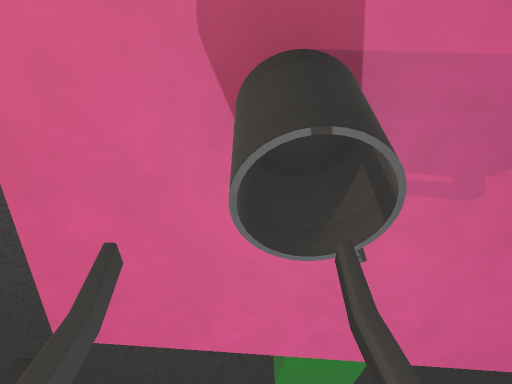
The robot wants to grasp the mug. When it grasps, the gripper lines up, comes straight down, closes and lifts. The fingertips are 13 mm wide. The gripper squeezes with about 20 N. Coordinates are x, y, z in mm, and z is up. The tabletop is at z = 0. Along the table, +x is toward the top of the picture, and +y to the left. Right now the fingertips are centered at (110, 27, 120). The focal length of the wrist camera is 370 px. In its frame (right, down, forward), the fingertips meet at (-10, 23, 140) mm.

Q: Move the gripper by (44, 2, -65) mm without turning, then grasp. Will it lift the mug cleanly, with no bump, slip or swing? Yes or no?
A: No

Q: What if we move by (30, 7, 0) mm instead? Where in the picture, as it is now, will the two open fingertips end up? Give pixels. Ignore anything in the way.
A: (76, 192) and (328, 189)

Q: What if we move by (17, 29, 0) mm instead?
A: (25, 222) and (260, 220)

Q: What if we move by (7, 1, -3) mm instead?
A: (115, 234) and (335, 232)

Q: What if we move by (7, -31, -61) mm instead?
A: (213, 148) and (378, 147)

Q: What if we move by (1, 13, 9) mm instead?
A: (77, 272) and (306, 270)

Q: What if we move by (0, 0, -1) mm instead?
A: (120, 251) and (336, 249)
